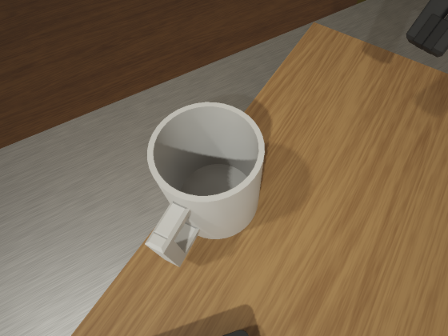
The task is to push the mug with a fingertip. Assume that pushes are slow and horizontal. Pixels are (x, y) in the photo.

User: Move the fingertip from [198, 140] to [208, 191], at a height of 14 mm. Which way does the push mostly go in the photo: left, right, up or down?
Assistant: down

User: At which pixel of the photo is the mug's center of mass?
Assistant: [209, 187]

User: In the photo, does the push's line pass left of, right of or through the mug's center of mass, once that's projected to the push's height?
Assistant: Through it

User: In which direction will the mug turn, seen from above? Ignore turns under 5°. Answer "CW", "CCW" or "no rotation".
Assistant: no rotation
